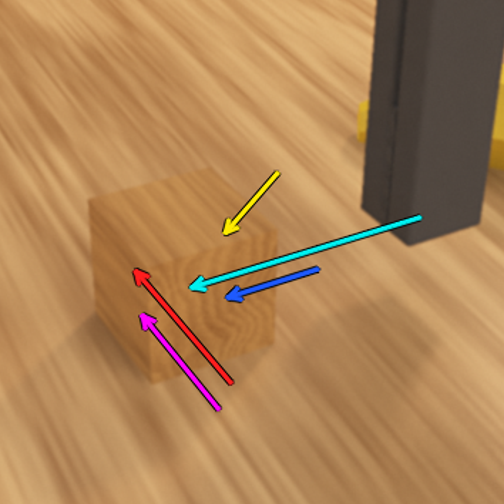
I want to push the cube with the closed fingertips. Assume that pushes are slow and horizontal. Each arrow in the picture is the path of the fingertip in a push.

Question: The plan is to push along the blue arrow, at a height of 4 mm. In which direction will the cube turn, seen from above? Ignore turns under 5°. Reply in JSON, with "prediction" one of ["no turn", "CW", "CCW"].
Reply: {"prediction": "no turn"}
